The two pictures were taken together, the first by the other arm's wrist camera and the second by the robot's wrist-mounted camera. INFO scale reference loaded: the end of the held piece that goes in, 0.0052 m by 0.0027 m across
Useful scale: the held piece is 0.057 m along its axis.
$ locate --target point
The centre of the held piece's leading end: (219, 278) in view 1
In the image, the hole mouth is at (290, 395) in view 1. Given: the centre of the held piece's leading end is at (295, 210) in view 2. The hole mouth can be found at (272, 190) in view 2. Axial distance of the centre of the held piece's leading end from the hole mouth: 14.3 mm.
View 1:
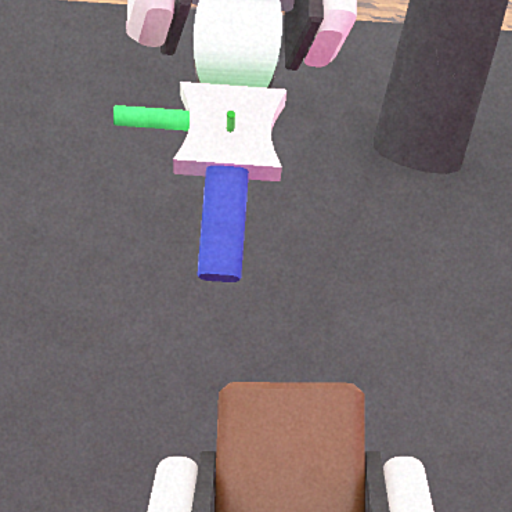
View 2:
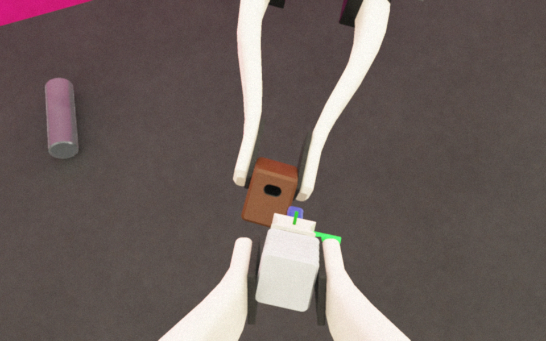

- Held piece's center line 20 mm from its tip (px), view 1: (230, 125)
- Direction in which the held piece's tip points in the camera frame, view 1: [-0.05, 0.93, -0.36]
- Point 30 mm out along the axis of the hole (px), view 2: (267, 220)
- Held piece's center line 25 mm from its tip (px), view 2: (292, 236)
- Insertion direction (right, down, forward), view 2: [0.05, -0.27, 0.96]
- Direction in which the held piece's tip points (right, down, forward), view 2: [0.08, -0.23, 0.97]
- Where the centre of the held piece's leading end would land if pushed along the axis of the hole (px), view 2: (295, 197)
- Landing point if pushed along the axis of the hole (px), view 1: (214, 395)
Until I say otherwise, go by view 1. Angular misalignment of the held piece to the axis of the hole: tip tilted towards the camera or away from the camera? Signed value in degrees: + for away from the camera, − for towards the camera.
+1.4
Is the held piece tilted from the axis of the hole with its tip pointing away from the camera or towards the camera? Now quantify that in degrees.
1.4 degrees away
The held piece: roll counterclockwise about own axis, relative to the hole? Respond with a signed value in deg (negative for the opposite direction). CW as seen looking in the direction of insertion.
+4.3
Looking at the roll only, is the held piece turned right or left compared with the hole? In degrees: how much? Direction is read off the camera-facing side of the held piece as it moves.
4.3 degrees right
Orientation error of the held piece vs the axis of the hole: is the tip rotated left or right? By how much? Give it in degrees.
2.2 degrees left
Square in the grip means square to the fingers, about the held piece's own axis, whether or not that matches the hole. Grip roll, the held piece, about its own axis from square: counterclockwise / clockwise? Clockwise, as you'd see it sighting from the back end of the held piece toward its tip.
Clockwise
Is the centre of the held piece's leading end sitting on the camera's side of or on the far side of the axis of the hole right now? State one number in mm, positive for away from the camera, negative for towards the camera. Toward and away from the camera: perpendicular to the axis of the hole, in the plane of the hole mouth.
+0.5
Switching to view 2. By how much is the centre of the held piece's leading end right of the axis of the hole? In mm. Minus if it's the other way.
+8.5
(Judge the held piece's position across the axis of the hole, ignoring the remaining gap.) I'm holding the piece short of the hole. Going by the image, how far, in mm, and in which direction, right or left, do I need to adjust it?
8.5 mm, left
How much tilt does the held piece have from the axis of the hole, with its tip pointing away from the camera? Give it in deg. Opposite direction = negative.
+1.7
